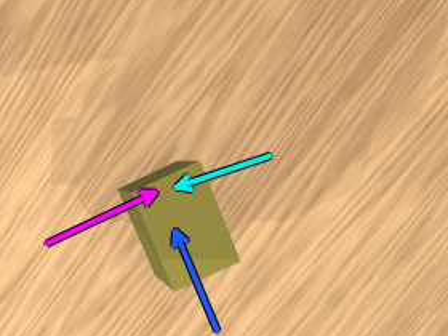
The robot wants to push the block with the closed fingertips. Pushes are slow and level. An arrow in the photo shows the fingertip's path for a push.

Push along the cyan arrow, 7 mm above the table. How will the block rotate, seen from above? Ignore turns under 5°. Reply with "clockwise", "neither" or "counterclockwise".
counterclockwise
